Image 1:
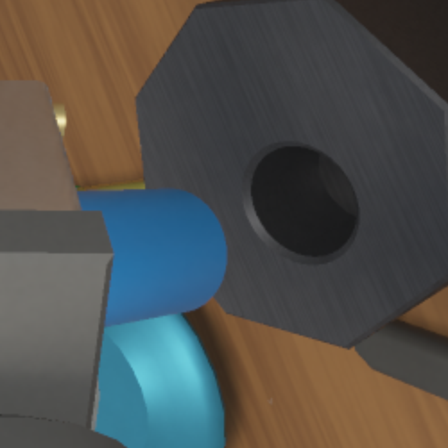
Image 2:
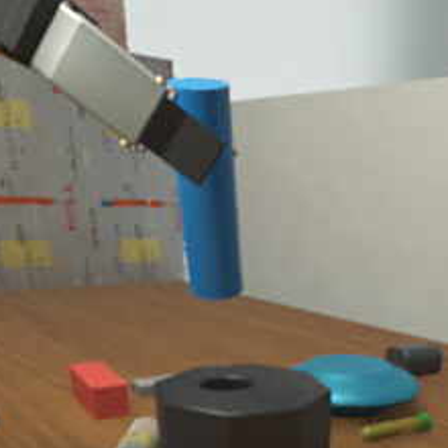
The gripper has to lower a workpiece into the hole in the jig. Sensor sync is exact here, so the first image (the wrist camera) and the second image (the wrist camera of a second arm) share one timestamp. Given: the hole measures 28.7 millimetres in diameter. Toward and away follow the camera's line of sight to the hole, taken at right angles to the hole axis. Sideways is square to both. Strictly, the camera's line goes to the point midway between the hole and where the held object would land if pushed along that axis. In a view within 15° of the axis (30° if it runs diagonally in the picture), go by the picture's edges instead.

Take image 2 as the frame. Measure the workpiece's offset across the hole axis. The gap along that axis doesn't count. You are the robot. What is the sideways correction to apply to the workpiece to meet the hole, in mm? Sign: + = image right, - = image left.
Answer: +3.0 mm
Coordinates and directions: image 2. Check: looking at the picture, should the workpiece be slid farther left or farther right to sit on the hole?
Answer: Farther right
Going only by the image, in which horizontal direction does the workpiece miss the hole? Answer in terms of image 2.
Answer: Leftward
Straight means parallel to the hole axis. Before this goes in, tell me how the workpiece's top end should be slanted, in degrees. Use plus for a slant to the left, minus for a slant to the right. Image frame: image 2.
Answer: -3°
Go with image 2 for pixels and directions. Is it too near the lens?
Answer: Yes
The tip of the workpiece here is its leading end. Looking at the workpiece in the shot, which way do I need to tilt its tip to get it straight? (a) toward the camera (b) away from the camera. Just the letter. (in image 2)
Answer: a
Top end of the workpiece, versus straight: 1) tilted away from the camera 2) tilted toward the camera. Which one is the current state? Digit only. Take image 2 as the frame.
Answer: 2
